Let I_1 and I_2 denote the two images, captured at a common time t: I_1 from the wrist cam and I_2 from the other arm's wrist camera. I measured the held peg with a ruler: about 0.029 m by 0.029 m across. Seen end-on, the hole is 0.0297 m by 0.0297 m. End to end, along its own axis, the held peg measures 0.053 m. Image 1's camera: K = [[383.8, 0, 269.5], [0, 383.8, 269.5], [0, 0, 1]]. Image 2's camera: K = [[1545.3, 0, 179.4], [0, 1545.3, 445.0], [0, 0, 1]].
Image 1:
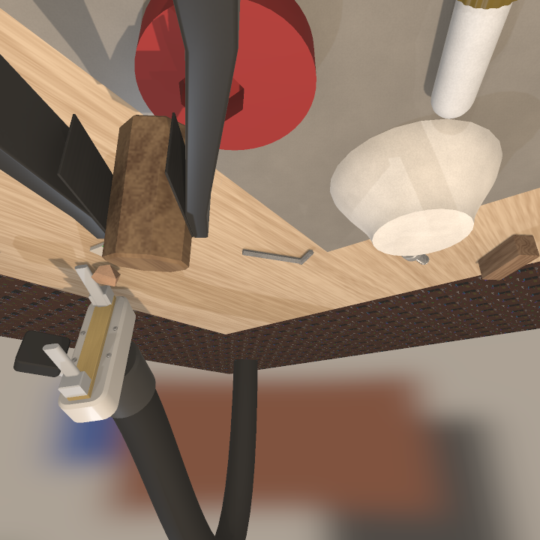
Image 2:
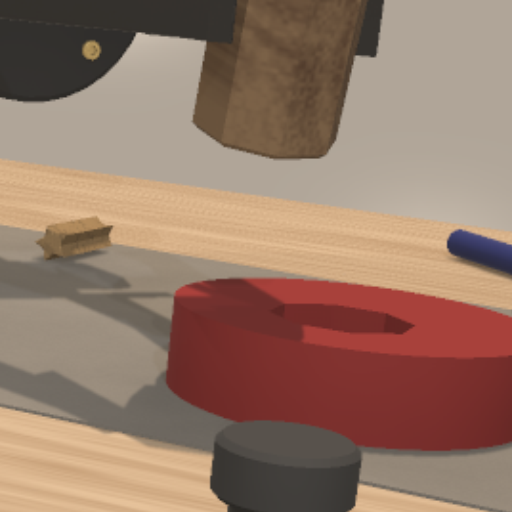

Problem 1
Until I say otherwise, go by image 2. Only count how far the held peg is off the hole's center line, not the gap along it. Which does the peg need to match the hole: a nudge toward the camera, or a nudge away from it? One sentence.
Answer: It needs a nudge toward the camera.
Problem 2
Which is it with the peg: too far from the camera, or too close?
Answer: Too far from the camera, 1.9 mm.
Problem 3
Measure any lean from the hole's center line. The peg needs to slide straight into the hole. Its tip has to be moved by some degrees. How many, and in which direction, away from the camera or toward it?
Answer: 13 degrees, toward the camera.
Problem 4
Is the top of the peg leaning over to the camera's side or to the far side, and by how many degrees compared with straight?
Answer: To the camera's side, 13 degrees.
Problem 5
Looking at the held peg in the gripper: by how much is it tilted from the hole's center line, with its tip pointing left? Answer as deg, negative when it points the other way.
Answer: 5
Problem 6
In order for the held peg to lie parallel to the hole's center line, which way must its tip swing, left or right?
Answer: right
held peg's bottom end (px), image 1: (161, 134)
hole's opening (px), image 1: (212, 96)
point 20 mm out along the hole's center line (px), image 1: (209, 129)
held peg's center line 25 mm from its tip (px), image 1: (154, 193)
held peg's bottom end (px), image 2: (263, 135)
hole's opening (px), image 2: (342, 318)
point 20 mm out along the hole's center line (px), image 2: (354, 225)
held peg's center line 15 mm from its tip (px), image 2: (277, 66)
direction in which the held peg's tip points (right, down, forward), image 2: [-0.17, 0.86, 0.49]
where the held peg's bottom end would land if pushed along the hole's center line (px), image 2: (244, 305)
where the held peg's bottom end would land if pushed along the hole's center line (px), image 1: (170, 70)
